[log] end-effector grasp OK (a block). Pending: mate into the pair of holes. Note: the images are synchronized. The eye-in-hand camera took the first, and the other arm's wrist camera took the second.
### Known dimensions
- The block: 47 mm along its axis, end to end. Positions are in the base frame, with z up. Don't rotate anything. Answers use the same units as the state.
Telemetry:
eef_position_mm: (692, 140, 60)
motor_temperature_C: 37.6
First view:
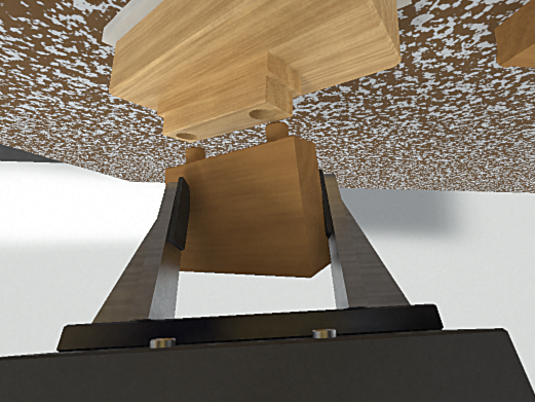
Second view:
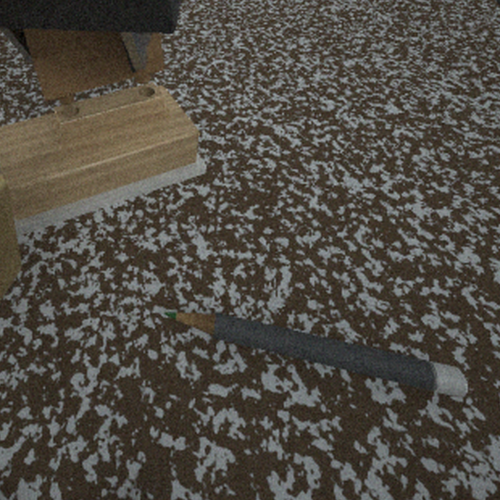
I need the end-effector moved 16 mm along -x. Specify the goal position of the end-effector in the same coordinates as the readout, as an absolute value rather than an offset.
(676, 140, 60)

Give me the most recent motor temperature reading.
37.6 C
